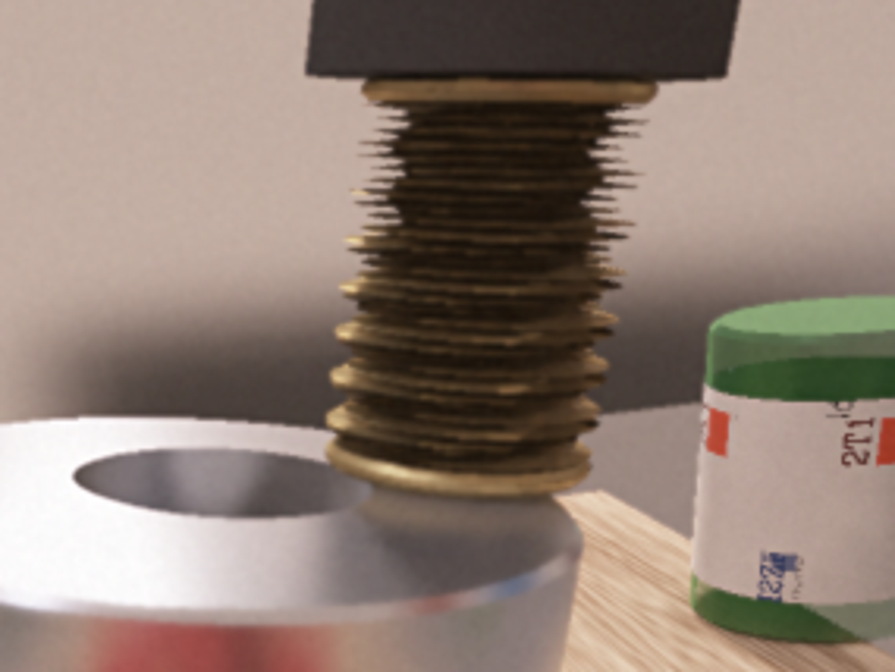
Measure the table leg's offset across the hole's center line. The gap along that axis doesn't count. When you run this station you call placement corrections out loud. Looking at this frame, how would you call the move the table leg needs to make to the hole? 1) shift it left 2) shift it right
1

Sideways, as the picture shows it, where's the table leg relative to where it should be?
Too far right

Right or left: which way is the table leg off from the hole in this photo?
It's off to the right.

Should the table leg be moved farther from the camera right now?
No
